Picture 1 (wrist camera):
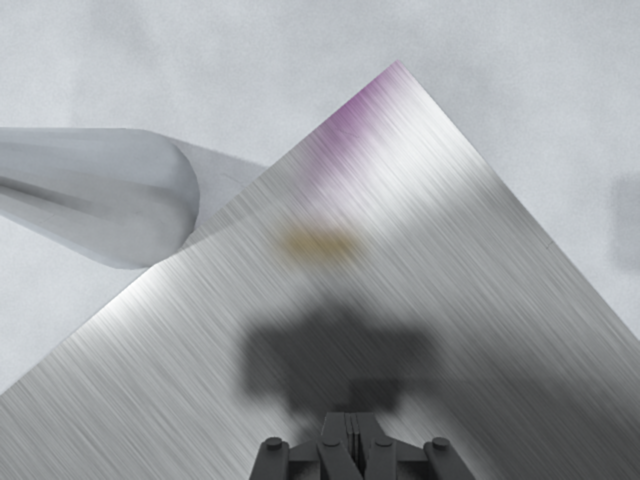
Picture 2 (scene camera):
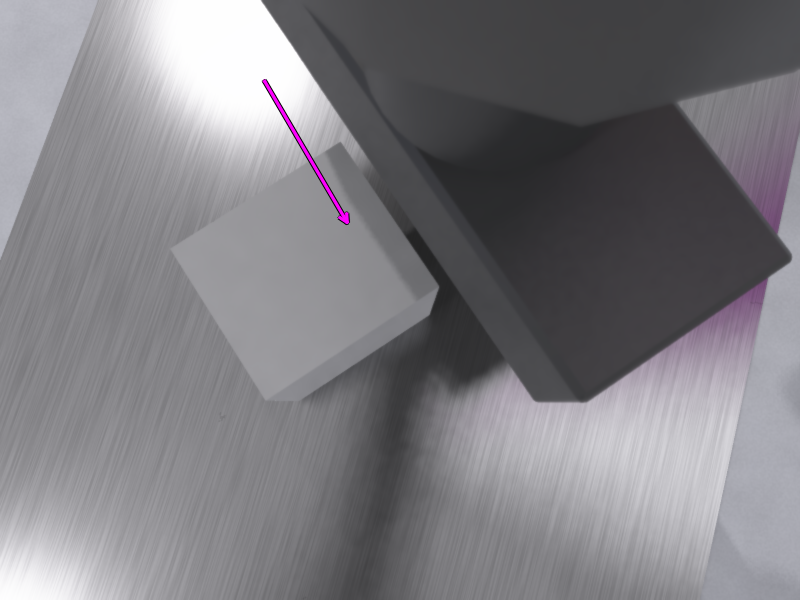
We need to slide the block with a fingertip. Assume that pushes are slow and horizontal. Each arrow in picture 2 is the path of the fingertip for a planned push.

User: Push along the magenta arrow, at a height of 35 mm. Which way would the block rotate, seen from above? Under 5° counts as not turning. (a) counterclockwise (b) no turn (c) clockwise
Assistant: c
